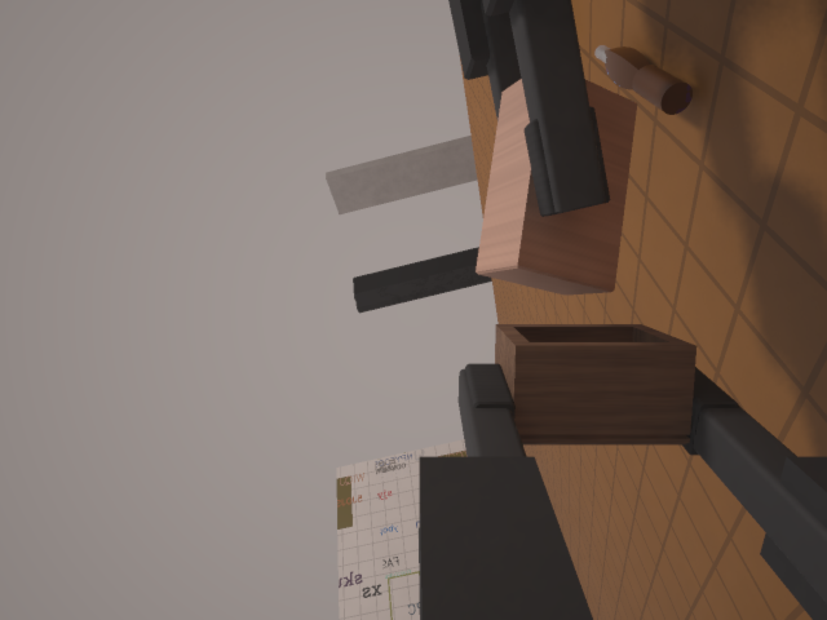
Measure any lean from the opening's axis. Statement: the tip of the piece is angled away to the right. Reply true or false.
false

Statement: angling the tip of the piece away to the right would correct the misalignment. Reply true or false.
true

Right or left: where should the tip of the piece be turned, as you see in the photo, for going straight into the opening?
right

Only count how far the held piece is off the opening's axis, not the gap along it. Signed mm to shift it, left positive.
-11 mm

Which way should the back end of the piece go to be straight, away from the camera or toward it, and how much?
Toward the camera, 15 degrees.

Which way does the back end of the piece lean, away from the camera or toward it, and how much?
Away from the camera, 15 degrees.
